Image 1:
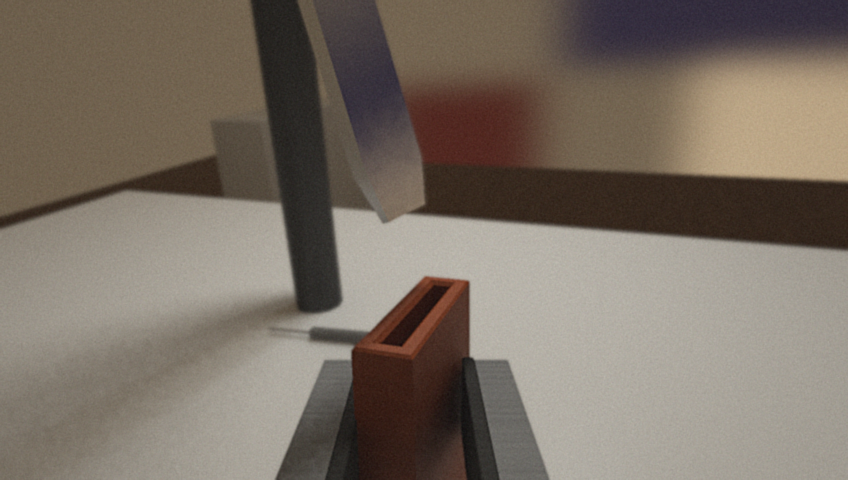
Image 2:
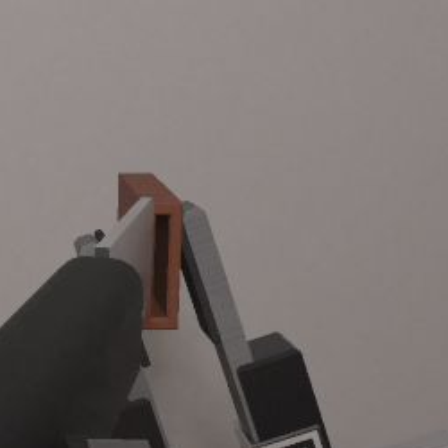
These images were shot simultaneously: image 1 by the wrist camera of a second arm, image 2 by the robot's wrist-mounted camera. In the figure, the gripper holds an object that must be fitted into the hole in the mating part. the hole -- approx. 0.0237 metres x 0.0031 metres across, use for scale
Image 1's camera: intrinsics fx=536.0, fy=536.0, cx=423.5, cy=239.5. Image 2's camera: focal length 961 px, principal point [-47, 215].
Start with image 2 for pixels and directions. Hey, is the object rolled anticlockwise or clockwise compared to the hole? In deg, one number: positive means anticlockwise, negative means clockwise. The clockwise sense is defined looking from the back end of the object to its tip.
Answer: -1
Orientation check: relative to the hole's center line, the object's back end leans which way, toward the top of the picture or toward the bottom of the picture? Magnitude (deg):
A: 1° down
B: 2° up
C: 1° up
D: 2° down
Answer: B
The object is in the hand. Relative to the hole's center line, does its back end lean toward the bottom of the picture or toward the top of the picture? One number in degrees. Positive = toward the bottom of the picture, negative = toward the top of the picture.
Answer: -2
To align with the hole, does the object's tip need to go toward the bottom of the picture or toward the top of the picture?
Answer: down
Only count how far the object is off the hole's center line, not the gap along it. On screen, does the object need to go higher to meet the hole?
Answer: No
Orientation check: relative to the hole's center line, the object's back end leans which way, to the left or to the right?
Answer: left
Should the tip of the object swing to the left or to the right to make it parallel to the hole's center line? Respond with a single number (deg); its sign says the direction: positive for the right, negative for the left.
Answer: -17
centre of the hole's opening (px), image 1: [419, 308]
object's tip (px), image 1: [405, 213]
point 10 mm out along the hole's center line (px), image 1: [417, 245]
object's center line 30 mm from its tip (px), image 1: [349, 27]
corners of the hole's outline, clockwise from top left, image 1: [433, 281], [450, 283], [400, 344], [378, 341]
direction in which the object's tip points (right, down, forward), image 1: [0.29, 0.95, 0.14]
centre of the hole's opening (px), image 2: [161, 267]
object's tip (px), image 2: [149, 245]
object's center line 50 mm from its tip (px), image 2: [108, 307]
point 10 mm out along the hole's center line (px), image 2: [170, 280]
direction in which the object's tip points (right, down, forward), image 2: [0.32, -0.17, 0.93]
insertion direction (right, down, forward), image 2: [0.03, -0.21, 0.98]
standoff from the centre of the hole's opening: 12.7 mm
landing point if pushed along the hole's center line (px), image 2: [140, 231]
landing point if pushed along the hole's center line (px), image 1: [407, 286]
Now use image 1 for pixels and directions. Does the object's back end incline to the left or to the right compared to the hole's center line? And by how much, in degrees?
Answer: left, 15°
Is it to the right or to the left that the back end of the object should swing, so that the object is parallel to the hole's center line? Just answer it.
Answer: right
